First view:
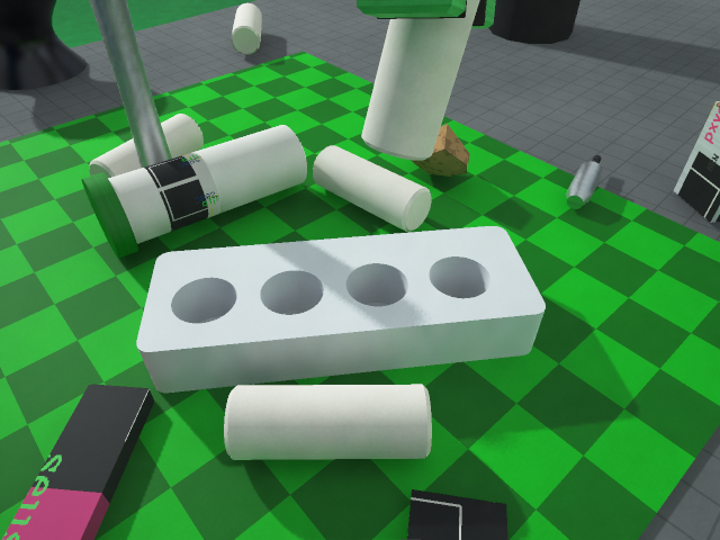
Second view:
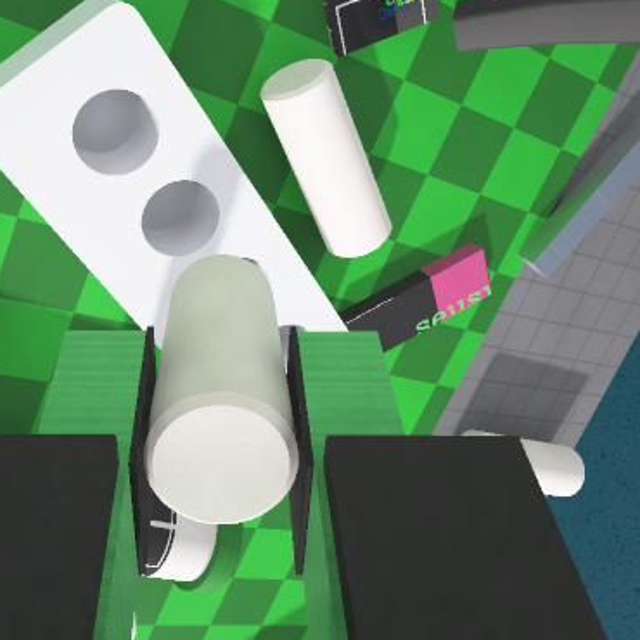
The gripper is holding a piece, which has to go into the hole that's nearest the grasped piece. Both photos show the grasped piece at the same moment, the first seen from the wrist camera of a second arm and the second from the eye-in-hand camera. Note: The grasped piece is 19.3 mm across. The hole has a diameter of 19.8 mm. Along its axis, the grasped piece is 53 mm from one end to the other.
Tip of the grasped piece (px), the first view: (395, 149)
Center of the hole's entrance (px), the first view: (377, 284)
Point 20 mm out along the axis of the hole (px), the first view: (378, 234)
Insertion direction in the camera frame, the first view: [0.00, 0.74, 0.68]
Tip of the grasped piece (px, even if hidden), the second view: (222, 300)
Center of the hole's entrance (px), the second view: (181, 219)
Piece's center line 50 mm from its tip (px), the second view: (221, 453)
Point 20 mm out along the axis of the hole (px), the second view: (208, 251)
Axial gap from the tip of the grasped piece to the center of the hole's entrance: 45.1 mm
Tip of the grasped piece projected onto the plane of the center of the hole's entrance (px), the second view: (156, 215)
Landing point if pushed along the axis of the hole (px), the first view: (389, 273)
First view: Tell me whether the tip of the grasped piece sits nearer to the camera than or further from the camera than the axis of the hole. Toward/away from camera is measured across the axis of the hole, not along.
Further
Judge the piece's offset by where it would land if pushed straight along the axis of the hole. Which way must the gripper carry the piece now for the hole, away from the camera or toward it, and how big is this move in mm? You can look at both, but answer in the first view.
Toward the camera, 4.9 mm.
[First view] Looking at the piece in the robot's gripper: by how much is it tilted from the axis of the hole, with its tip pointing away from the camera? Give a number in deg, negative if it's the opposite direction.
-17
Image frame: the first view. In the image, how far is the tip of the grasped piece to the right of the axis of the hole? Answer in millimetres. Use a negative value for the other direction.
3.8
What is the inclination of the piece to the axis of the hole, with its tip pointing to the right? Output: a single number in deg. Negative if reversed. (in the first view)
-13
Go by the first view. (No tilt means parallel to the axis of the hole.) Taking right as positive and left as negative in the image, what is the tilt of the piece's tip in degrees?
-13°
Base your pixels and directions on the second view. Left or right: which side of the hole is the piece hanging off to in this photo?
left
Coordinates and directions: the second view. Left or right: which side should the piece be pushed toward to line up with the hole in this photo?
right
